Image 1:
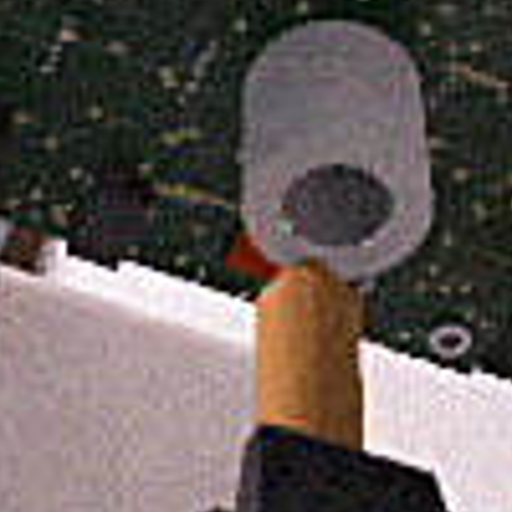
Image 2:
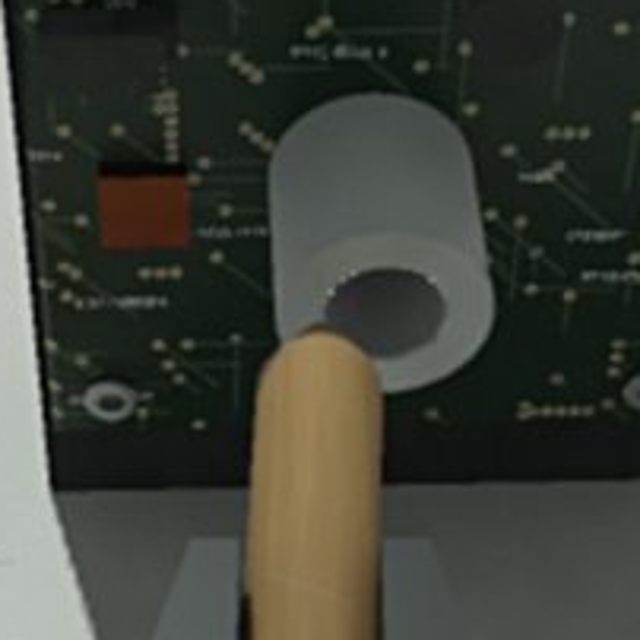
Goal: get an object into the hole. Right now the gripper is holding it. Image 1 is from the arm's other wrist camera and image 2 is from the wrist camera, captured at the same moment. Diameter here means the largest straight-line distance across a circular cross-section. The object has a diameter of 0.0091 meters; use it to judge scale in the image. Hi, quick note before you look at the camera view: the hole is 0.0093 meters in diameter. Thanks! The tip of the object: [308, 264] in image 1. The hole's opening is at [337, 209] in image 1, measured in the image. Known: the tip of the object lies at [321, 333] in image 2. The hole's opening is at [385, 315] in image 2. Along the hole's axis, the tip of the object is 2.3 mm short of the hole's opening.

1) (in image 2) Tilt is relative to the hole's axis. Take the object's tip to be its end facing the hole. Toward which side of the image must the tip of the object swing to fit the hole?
Left

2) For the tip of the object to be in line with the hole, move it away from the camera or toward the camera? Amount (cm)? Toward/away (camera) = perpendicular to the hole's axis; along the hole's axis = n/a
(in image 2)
0.10 cm away

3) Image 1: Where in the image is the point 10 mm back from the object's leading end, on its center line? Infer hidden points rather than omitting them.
[307, 349]

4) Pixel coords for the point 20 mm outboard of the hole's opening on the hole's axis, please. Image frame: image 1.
[345, 371]

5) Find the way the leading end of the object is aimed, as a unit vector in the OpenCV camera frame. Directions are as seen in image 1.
[0.01, -0.73, 0.69]

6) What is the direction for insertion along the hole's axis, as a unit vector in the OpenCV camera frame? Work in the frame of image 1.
[-0.02, -0.68, 0.74]

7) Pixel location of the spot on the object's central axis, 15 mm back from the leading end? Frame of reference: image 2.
[316, 482]

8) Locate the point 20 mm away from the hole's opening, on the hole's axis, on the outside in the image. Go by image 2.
[406, 513]

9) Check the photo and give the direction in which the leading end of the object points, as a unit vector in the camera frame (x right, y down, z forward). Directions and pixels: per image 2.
[0.03, -0.71, 0.70]

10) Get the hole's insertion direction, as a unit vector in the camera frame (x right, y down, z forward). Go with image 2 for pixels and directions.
[-0.05, -0.71, 0.70]

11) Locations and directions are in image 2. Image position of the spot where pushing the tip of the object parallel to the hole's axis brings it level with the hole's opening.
[319, 312]

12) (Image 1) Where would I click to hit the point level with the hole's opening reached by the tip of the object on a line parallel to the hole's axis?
[308, 247]
